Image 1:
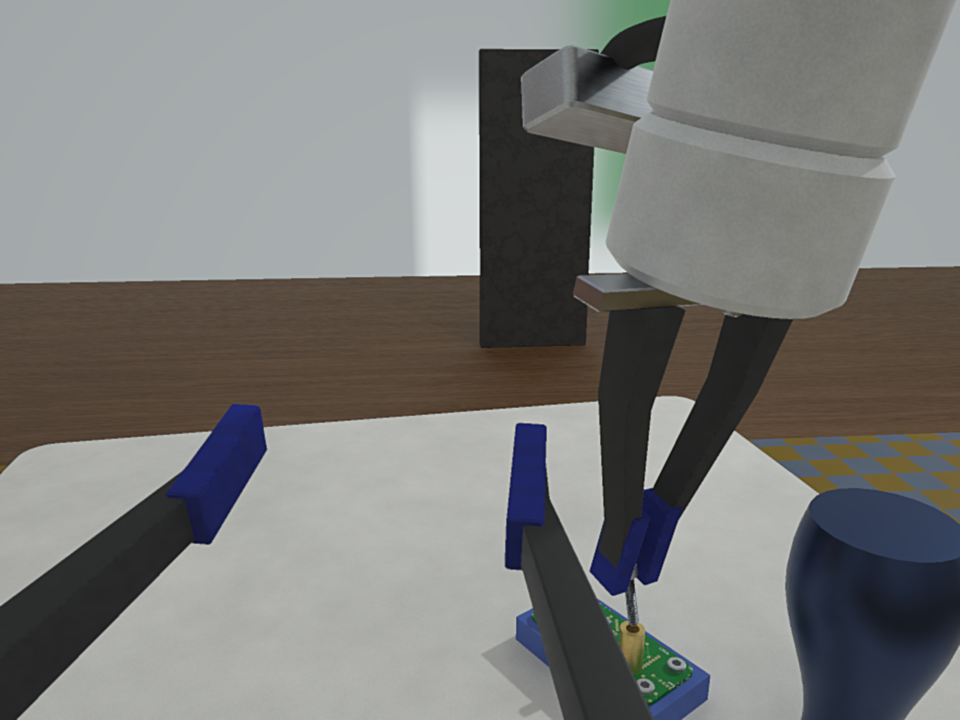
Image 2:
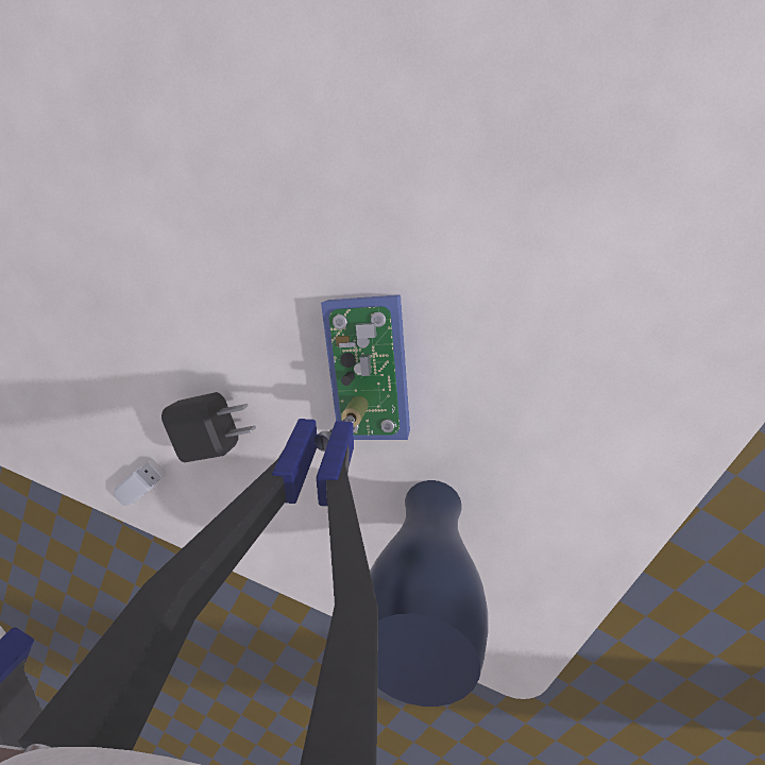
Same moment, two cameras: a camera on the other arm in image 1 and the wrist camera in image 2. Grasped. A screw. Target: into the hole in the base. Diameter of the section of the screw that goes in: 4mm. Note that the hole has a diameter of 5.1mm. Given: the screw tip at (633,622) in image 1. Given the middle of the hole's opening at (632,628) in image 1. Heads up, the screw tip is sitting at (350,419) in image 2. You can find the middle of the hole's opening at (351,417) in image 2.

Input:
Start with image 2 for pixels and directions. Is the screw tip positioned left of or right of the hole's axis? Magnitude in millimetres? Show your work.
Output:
Tip at (350,419), hole at (351,417)
Gap along the axis ≈ 2.5 mm
Pushed straight in, it lands at (351,417)
Its miss has a component of 0.9 px right
Scale that way ≈ 2.18 px/mm
Offset = 0.9 / 2.18 = 0.4 mm
Answer: Right, 0.4 mm

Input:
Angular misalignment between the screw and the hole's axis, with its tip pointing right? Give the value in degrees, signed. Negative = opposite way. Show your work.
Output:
Tip at (350,419)
20 mm back along its center line: (329,436)
If it were straight, that would be at (338,438)
The difference has a component of 9.2 px left
At about 2.43 px/mm, that's 9.2 / 2.43 = 3.8 mm
Its tail end leans asin(3.8 / 20) = 11° that way, so its tip points right
Answer: 11
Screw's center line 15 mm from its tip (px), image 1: (629,589)
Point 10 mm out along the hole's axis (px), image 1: (634,605)
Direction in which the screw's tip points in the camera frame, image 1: [0.17, 0.91, 0.38]
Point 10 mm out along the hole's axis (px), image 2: (345,426)
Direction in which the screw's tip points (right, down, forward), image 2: [0.35, -0.28, 0.89]
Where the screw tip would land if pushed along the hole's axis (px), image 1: (633,627)
